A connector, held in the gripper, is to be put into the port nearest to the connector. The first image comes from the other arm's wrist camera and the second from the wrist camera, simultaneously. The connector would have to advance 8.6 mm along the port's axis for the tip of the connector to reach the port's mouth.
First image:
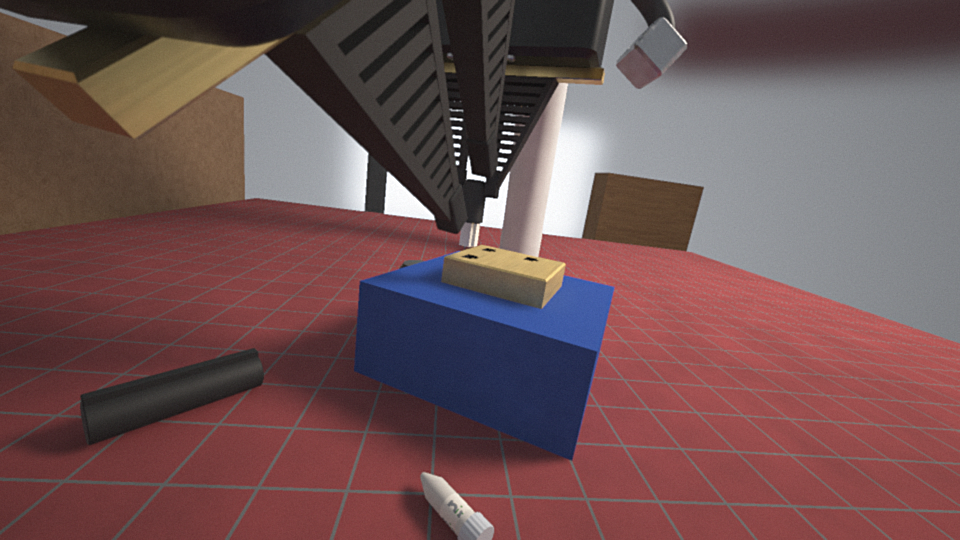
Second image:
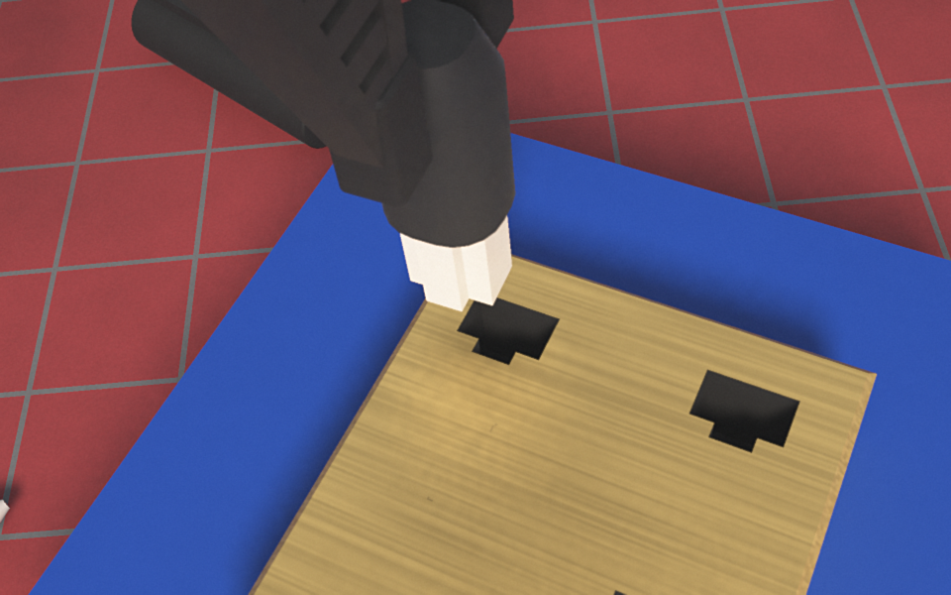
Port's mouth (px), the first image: [469, 256]
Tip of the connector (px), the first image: [467, 244]
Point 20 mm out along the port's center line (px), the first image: [473, 226]
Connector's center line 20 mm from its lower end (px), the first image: [471, 213]
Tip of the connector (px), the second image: [461, 274]
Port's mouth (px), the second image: [508, 325]
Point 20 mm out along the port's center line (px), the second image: [498, 232]
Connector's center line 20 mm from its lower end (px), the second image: [445, 172]
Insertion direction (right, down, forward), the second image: [0.08, 0.58, 0.81]
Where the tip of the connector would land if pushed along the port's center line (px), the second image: [467, 311]
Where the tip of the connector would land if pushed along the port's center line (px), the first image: [465, 257]
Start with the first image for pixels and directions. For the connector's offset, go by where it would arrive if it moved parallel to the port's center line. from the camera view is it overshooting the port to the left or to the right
to the left
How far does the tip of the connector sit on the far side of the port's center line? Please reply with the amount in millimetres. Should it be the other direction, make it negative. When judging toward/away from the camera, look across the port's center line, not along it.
-6
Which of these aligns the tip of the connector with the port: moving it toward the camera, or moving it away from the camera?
Away
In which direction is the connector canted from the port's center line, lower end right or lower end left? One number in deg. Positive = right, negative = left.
-0.1
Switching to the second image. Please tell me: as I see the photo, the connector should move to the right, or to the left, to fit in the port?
To the right
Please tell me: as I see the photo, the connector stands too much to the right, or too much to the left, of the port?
Too much to the left
